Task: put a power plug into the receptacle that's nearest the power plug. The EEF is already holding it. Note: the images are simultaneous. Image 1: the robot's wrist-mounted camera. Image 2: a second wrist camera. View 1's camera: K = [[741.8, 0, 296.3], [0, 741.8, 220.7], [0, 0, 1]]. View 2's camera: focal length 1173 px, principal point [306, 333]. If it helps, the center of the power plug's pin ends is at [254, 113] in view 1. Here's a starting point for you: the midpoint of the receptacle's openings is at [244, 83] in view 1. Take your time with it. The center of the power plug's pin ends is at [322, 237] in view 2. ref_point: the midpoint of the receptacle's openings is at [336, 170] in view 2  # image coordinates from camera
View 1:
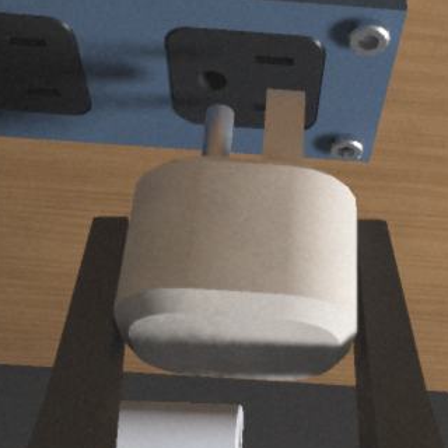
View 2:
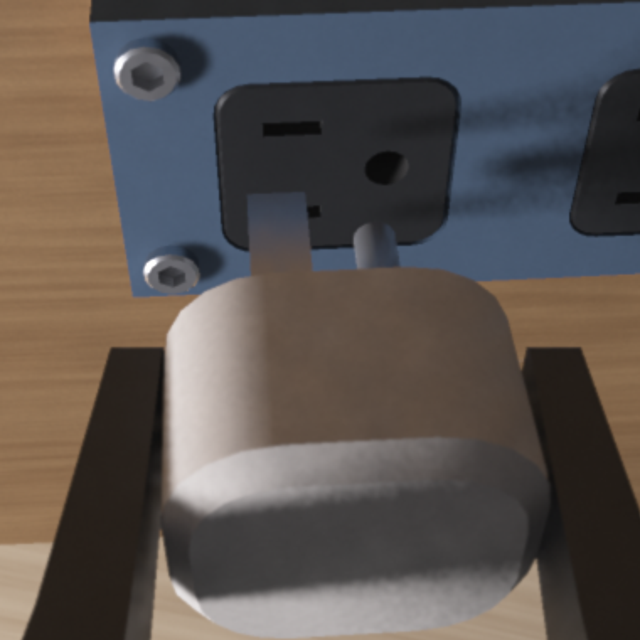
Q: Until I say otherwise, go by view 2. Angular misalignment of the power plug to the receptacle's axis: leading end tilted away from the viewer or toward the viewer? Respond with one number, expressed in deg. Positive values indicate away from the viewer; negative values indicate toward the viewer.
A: 1.4
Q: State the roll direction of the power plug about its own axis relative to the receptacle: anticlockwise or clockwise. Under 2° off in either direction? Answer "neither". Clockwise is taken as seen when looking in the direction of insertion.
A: neither
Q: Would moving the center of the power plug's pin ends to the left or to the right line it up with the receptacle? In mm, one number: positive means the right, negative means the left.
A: 2.5
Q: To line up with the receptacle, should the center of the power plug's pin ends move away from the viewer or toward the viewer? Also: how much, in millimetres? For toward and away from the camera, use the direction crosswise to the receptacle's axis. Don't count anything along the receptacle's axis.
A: toward, 2.0 mm
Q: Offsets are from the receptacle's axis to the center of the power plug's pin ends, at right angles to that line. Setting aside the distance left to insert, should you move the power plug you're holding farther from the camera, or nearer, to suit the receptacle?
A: Nearer
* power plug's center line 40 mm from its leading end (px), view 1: [236, 329]
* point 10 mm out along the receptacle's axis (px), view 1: [240, 126]
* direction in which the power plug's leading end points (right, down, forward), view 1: [0.04, -0.86, 0.51]
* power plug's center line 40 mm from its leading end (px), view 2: [355, 535]
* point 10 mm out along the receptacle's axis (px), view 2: [343, 228]
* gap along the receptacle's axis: 8.8 mm
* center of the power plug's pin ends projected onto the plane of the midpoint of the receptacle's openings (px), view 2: [316, 186]
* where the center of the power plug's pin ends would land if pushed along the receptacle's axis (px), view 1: [257, 75]
